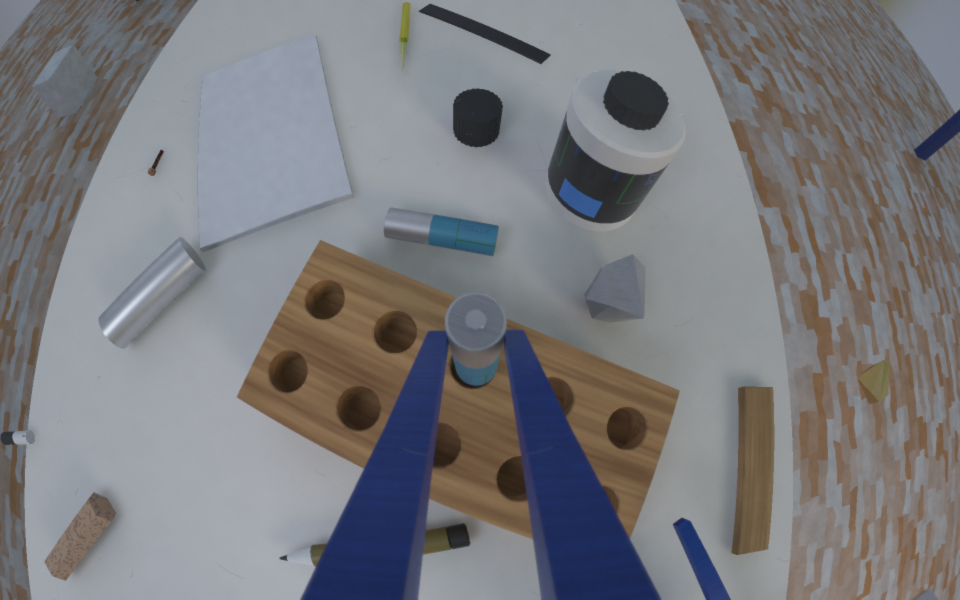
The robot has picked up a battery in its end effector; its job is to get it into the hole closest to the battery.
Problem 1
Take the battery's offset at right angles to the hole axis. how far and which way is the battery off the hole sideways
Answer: 2 mm right

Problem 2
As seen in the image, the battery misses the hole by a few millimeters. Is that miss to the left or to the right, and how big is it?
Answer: To the right, 2 mm

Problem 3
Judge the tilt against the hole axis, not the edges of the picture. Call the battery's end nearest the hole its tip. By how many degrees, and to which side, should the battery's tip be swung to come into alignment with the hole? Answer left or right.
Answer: 3 degrees, left

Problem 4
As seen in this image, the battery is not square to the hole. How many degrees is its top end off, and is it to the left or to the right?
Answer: 3 degrees, to the left
